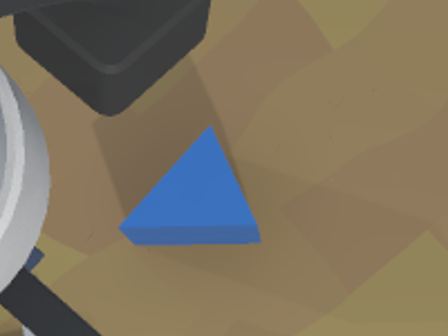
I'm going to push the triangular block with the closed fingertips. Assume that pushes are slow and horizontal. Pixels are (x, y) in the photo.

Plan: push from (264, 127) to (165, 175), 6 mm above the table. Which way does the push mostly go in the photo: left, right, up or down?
left

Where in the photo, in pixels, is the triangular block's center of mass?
(200, 203)

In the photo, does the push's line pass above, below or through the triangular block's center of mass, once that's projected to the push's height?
Above it

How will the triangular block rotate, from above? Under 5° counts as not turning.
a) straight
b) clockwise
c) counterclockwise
c
